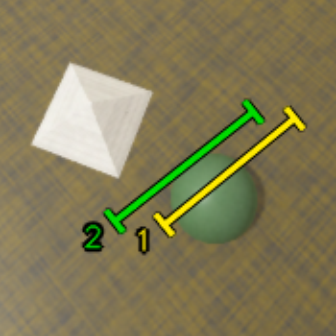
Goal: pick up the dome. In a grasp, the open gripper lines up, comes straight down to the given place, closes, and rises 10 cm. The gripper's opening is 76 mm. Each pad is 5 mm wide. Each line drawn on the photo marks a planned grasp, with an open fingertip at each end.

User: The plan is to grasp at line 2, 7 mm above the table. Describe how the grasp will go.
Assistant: A finger catches its edge, and pushes it aside.
